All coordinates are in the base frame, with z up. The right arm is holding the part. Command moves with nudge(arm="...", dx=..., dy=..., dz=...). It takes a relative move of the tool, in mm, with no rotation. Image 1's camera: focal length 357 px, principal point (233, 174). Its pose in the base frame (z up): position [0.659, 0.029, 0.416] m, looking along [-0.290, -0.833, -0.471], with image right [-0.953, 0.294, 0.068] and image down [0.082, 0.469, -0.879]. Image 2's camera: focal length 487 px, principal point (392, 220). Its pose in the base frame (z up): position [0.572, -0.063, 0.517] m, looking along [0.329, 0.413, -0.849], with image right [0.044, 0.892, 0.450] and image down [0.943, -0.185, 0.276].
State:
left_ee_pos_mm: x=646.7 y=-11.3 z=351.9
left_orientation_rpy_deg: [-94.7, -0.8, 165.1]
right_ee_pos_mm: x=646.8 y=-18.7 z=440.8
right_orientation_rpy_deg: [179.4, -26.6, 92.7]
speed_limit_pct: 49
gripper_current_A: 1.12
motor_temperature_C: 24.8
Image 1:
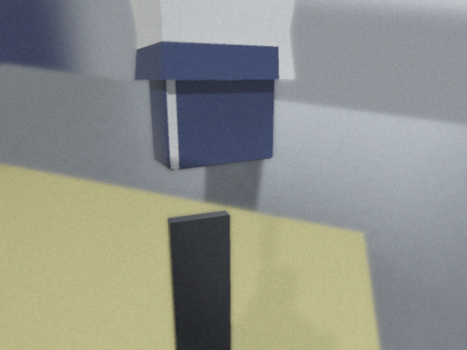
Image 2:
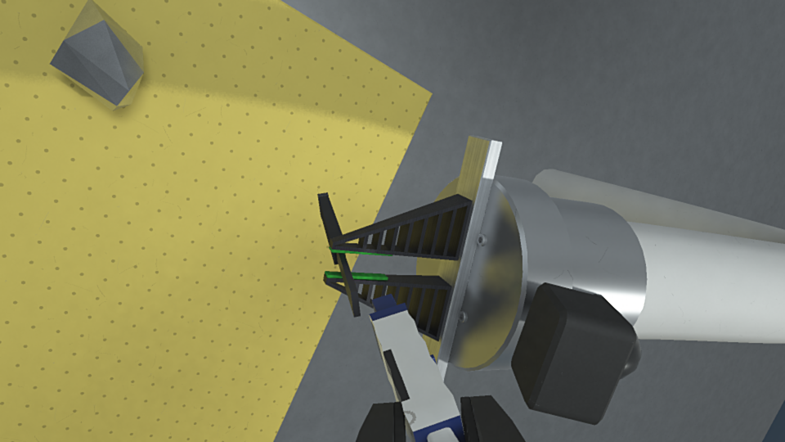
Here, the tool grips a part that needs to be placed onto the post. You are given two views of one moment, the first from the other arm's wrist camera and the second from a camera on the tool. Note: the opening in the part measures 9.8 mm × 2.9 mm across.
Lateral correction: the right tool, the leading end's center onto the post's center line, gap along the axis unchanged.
nudge(arm="right", dx=0.5, dy=-7.7, dz=-1.9)

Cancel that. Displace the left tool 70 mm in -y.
nudge(arm="left", dx=0.0, dy=-70.0, dz=0.0)
